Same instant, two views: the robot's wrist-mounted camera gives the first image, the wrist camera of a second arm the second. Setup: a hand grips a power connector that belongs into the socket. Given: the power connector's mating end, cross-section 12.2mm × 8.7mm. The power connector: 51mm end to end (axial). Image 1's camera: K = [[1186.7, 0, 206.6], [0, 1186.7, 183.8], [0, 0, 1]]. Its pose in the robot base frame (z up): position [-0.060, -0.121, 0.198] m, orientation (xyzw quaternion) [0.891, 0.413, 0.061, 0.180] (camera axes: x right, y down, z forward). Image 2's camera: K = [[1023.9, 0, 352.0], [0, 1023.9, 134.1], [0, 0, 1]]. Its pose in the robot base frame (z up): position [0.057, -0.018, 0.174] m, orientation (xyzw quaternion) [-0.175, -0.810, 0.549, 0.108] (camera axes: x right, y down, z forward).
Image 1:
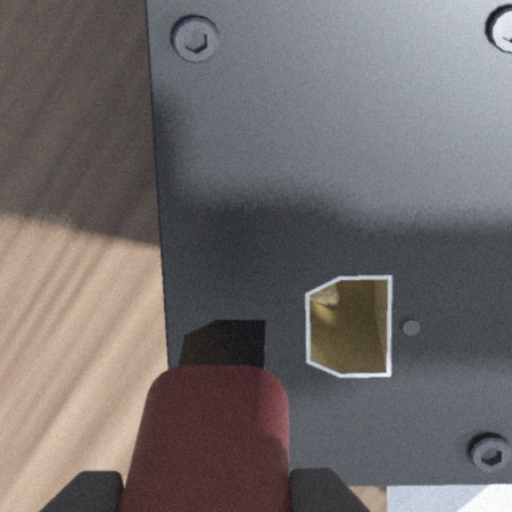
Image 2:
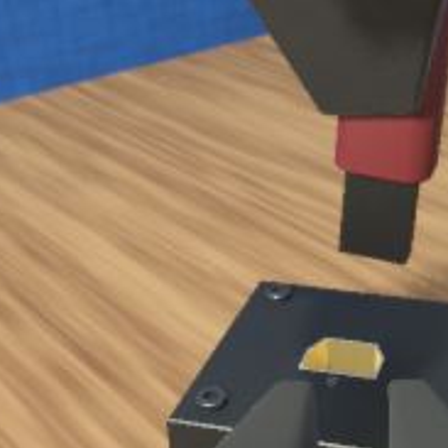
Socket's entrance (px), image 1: [348, 327]
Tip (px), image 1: [225, 371]
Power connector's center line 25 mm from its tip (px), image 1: [213, 492]
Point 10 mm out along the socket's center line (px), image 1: [354, 370]
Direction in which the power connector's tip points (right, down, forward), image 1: [0.06, -0.28, 0.96]
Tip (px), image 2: [377, 248]
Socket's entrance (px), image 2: [344, 356]
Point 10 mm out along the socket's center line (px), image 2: [343, 306]
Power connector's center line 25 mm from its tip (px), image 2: [391, 119]
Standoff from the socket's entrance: 14.1 mm
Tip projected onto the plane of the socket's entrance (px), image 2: [378, 315]
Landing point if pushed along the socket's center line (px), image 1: [228, 310]
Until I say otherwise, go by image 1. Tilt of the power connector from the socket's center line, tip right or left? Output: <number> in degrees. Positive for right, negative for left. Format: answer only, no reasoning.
0.7
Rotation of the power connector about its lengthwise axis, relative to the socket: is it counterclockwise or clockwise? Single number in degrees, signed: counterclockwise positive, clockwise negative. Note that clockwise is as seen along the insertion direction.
-0.8
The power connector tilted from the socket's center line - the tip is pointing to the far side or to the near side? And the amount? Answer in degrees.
Far side, 5.7 degrees
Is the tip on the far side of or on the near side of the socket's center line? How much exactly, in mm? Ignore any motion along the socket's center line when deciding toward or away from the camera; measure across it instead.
Near side, 3.0 mm
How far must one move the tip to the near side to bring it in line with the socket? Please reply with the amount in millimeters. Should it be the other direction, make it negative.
-3.0
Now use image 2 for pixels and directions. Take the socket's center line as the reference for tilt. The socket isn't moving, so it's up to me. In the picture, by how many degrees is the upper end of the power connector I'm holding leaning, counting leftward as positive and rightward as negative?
-5.7°
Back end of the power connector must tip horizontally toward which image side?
Left
